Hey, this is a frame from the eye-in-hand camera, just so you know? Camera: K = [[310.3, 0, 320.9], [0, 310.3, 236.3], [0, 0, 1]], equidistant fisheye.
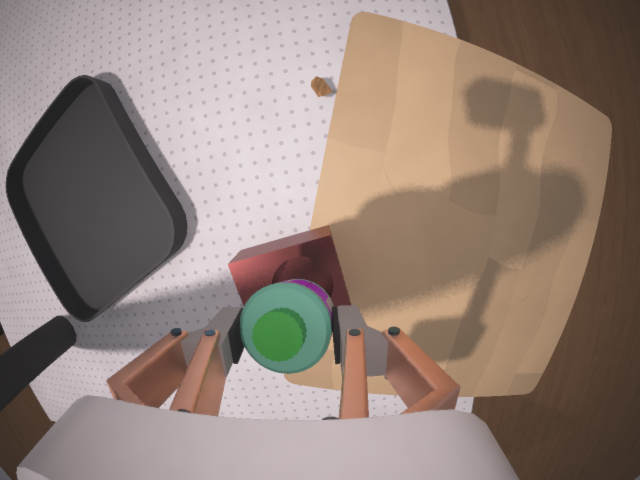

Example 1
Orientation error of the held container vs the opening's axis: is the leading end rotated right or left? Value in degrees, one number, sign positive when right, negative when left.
8

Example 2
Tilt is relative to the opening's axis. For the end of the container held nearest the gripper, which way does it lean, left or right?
left
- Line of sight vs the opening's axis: 21°
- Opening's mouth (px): [302, 286]
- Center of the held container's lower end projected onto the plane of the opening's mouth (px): [302, 284]
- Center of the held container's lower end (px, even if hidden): [298, 314]
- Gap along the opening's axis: 47 mm
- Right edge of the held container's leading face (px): [331, 319]

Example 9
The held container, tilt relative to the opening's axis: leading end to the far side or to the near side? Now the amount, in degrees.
16° to the far side

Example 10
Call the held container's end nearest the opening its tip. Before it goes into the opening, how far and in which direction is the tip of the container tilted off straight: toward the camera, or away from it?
16° away from the camera
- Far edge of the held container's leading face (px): [293, 345]
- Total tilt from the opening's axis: 18°
